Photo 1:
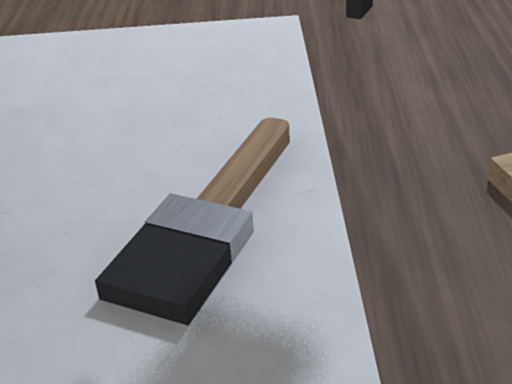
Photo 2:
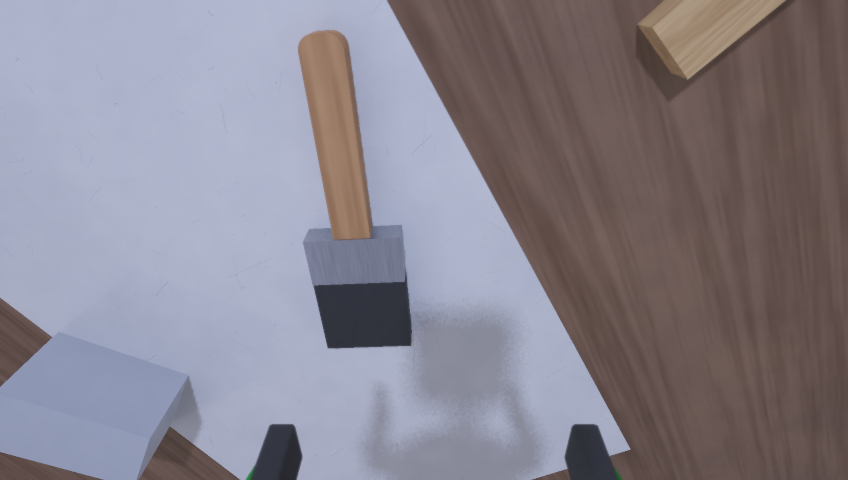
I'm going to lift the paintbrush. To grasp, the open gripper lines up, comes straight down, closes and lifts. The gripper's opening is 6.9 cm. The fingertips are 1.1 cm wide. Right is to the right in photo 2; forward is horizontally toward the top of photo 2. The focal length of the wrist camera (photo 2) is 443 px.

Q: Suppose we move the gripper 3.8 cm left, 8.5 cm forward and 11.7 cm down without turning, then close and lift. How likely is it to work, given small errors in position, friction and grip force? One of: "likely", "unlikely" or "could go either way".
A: could go either way
